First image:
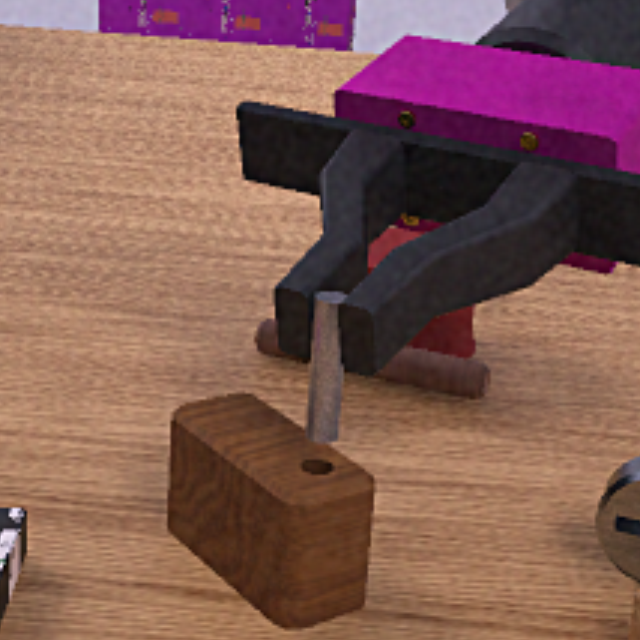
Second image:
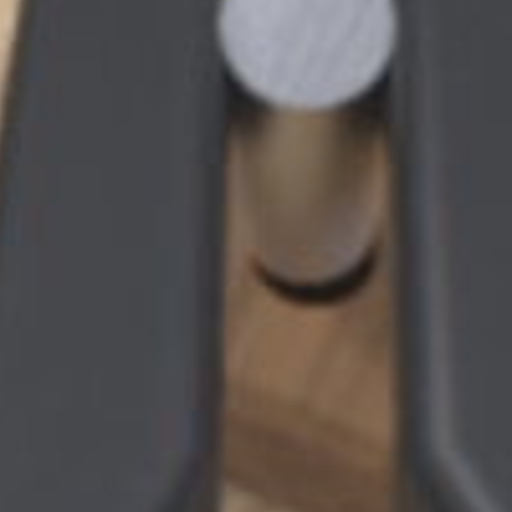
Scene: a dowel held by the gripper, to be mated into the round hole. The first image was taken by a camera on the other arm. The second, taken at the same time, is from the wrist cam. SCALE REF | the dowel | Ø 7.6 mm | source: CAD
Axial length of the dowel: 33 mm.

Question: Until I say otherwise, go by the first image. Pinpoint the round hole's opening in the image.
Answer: (317, 466)

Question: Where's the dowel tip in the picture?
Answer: (321, 436)

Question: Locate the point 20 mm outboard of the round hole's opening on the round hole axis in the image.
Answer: (323, 384)

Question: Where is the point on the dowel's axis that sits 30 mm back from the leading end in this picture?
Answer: (331, 309)

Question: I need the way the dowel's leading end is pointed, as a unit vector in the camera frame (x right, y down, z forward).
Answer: [-0.07, 0.96, 0.26]

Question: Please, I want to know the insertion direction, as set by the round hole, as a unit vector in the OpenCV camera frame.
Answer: [-0.07, 0.96, 0.26]

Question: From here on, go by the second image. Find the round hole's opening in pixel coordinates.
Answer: (315, 243)

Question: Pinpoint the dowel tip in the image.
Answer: (307, 215)

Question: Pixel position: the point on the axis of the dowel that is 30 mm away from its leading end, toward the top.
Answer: (307, 45)

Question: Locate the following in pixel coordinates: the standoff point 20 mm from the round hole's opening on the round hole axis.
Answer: (316, 148)

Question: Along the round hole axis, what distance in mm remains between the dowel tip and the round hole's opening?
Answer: 7.6 mm

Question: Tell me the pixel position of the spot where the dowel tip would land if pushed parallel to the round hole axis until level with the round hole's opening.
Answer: (307, 248)

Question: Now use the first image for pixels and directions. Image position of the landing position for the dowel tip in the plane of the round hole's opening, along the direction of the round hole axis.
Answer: (319, 466)

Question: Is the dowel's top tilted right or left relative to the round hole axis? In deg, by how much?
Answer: 0°
